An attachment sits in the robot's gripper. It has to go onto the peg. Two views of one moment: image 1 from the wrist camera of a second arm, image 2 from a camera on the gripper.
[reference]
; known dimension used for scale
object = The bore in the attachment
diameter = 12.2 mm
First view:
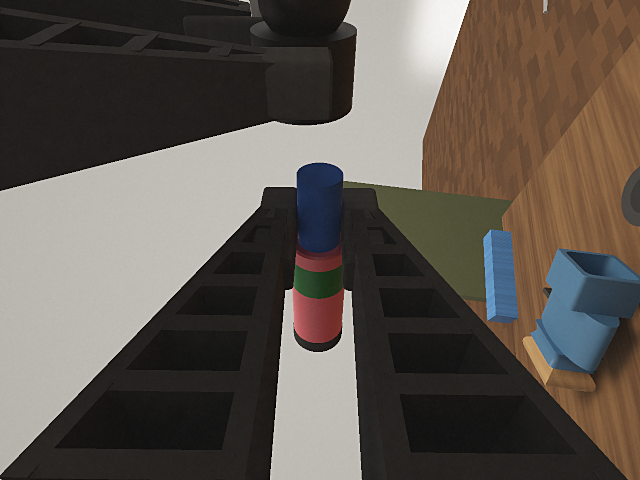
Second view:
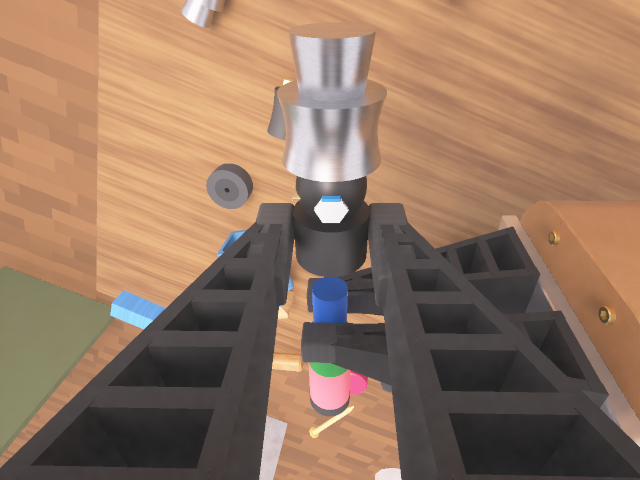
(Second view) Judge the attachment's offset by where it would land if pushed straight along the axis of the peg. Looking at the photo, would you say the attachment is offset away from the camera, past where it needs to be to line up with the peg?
No
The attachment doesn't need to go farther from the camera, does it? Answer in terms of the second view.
Yes, it does.
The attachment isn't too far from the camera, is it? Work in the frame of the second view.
No, it isn't.
